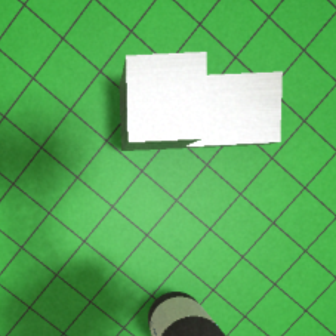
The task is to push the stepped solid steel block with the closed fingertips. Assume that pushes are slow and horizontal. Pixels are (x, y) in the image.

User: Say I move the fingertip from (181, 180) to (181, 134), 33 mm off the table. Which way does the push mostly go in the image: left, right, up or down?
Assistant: up

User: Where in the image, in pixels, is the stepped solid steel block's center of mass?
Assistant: (179, 109)

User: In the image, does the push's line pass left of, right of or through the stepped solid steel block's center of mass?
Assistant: Through it

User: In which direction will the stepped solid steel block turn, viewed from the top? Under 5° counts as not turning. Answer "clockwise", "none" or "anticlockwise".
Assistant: none
